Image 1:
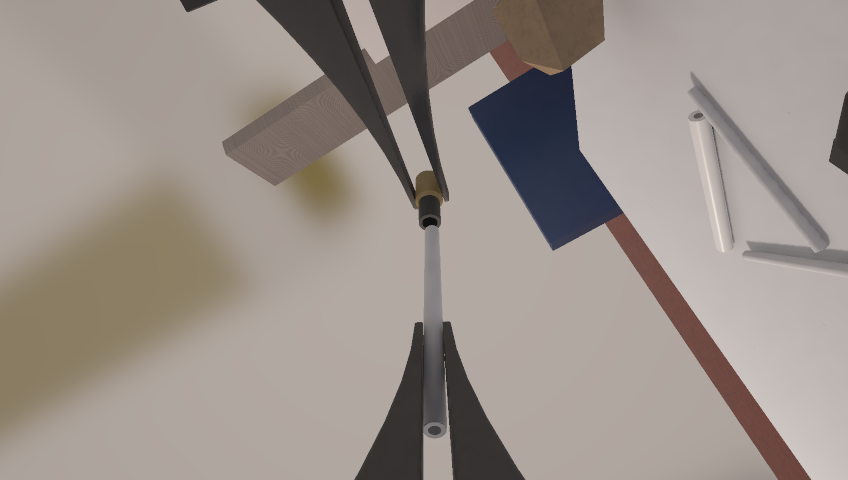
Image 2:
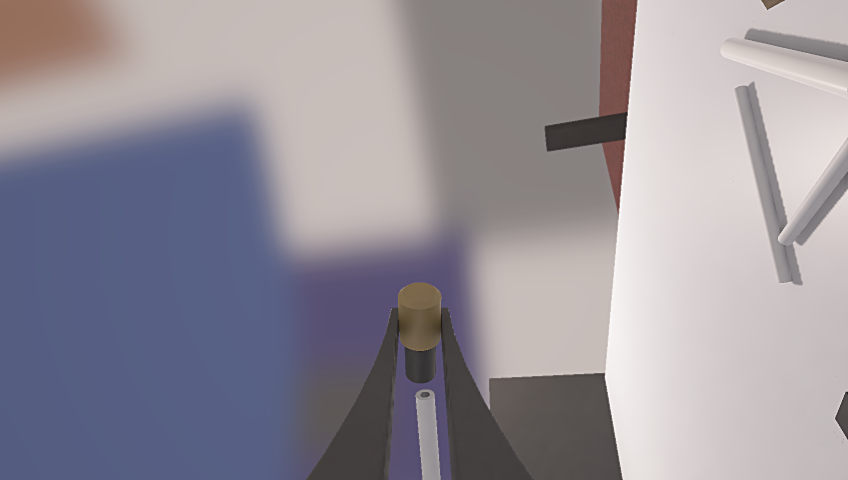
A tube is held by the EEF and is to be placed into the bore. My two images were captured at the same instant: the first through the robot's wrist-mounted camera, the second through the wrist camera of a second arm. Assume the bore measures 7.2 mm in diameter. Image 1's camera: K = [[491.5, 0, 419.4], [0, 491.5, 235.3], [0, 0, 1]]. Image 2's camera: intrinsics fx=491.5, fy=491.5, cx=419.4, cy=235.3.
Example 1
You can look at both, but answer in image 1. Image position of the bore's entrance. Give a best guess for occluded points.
(429,222)

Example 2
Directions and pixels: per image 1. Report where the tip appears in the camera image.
(431,231)

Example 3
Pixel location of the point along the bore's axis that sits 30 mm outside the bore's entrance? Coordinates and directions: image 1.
(431,271)

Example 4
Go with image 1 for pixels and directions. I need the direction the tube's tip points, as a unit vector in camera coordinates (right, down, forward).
[0.01, -0.49, 0.87]

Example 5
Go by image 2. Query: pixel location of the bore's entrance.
(420,372)

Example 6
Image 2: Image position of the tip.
(425,394)

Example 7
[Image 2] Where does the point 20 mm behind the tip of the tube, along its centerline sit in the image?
(428,444)

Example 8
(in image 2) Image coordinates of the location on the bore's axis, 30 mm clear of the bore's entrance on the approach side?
(421,431)

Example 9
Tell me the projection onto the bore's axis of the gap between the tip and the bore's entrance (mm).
8.4

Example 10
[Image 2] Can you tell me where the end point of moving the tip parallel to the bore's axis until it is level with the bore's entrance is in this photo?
(424,376)

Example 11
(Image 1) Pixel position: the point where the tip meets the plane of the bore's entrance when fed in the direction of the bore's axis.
(431,218)

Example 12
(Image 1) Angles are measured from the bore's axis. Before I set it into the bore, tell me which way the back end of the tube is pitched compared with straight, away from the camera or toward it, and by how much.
Toward the camera by 15°

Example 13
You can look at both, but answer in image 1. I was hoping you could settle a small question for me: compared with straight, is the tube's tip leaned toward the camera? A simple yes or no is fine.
No

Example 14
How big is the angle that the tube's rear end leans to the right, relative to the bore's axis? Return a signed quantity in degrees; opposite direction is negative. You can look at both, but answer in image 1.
-1

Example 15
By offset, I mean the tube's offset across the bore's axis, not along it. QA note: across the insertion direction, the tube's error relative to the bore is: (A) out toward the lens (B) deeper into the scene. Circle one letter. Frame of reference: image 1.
A
